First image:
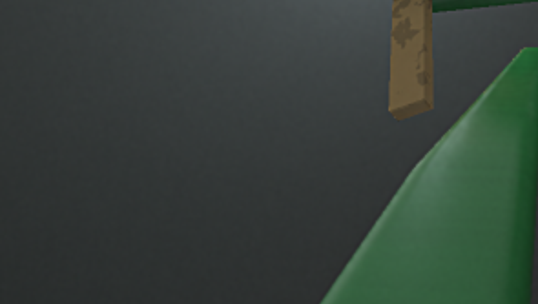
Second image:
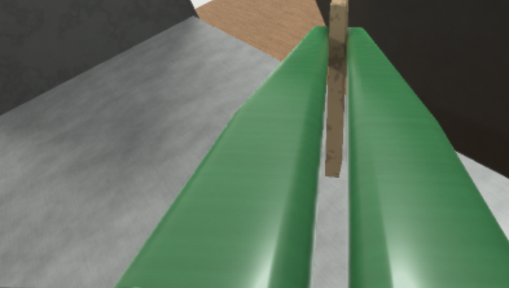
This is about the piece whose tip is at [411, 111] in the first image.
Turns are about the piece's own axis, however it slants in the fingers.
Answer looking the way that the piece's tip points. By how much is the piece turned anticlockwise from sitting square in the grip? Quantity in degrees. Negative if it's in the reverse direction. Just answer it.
-5
